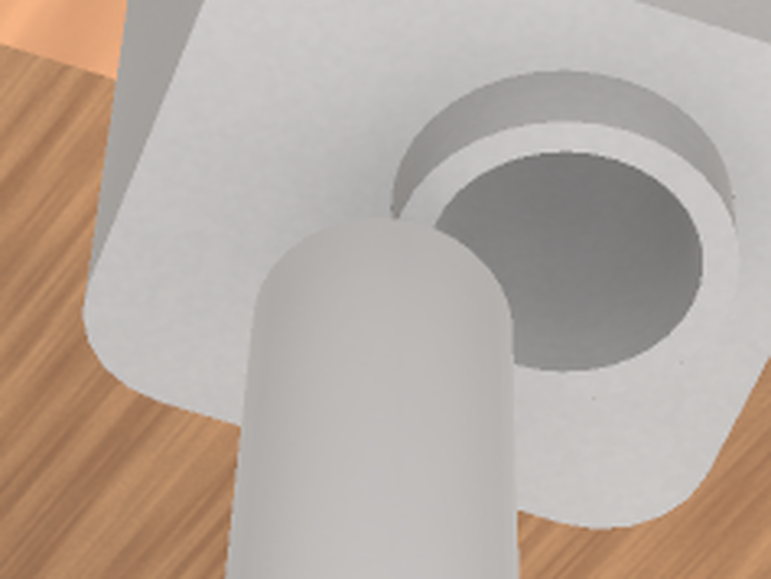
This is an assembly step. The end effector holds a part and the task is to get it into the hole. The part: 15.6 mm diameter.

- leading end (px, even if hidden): (382, 312)
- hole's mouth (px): (564, 263)
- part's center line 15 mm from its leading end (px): (376, 466)
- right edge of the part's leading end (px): (478, 313)
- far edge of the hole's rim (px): (565, 371)
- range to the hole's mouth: 20.9 cm
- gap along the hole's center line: 3.7 mm
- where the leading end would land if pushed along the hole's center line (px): (383, 272)
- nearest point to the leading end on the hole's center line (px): (566, 303)

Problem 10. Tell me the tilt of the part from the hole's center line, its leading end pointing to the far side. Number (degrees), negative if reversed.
6

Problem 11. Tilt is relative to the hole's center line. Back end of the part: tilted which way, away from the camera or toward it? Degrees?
Toward the camera, 6°

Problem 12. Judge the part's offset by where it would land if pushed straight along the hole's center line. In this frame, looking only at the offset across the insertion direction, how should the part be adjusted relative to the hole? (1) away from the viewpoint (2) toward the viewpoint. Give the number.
2
